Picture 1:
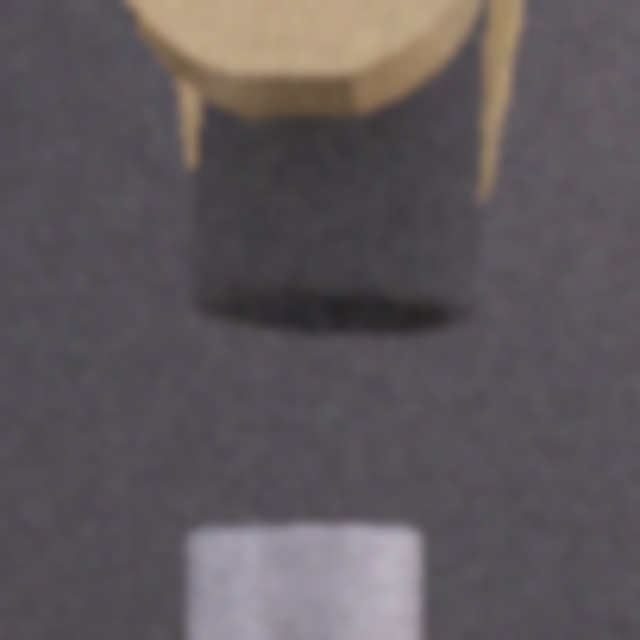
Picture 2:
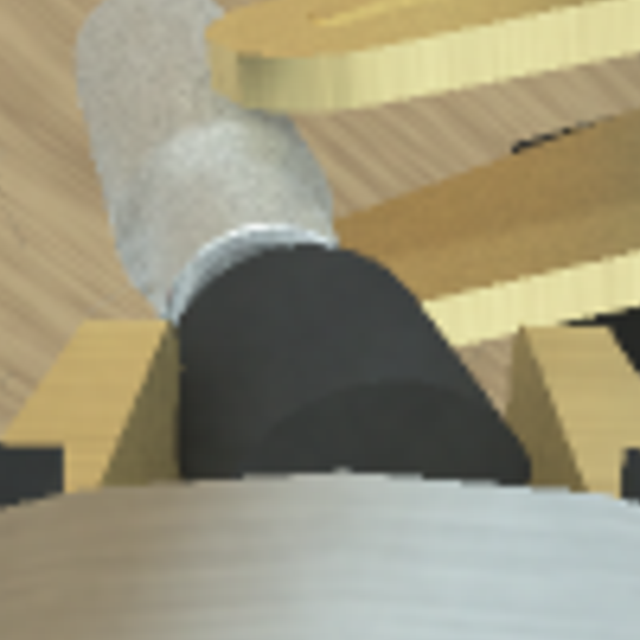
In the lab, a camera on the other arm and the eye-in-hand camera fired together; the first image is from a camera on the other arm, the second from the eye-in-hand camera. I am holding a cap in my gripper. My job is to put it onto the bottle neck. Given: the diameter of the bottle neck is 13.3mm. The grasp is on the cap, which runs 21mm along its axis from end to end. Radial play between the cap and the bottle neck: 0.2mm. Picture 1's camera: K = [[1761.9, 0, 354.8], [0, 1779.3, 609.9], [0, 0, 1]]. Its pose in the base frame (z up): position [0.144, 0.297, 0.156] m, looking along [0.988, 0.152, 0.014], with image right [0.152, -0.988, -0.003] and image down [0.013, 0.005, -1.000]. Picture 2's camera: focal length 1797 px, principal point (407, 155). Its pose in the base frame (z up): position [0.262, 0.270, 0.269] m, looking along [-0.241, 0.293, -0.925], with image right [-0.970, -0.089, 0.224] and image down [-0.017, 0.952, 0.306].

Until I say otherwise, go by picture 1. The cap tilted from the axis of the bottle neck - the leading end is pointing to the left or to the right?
Left
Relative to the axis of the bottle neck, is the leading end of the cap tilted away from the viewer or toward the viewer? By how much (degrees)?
0°
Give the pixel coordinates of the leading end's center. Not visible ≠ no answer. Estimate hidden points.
(332, 314)
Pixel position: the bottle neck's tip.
(303, 532)
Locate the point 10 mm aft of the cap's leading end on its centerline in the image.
(339, 138)
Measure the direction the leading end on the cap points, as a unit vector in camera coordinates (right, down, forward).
[-0.04, 1.00, 0.00]
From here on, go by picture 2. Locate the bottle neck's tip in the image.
(266, 320)
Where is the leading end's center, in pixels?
(299, 375)
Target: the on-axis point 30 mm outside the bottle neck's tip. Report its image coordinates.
(365, 555)
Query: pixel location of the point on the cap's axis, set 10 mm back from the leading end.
(334, 446)
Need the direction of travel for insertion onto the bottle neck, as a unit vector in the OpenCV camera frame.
[-0.24, -0.31, 0.92]
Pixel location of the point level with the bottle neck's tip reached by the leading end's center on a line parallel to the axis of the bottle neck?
(265, 296)
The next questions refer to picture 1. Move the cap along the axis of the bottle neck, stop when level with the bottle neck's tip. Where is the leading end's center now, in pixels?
(333, 532)
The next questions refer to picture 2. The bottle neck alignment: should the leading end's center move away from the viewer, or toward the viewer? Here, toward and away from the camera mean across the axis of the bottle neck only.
Away
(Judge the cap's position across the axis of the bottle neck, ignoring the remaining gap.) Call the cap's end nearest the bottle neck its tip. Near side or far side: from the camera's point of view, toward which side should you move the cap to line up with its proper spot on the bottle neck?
Far side
